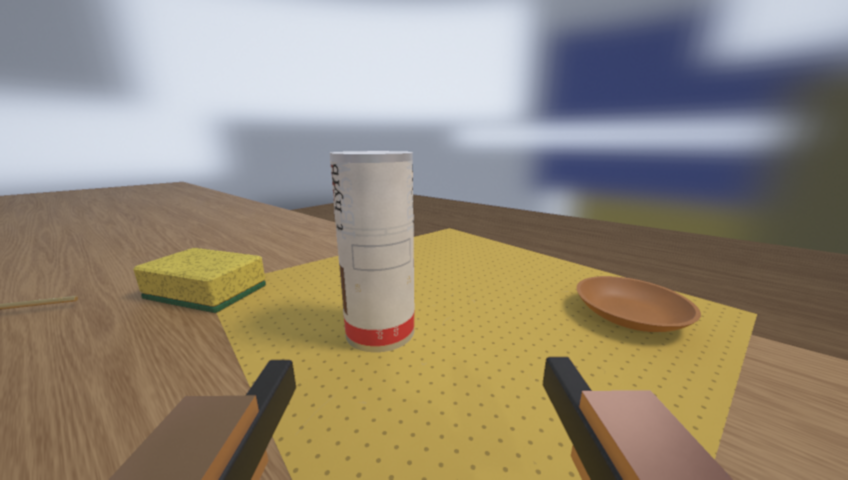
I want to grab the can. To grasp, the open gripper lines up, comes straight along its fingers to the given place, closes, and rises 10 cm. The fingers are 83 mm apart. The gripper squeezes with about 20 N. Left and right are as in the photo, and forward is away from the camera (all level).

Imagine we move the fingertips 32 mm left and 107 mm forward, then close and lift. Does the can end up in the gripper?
No

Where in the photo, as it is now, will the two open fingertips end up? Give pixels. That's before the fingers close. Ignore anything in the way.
(309, 259) and (435, 259)

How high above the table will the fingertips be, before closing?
67 mm
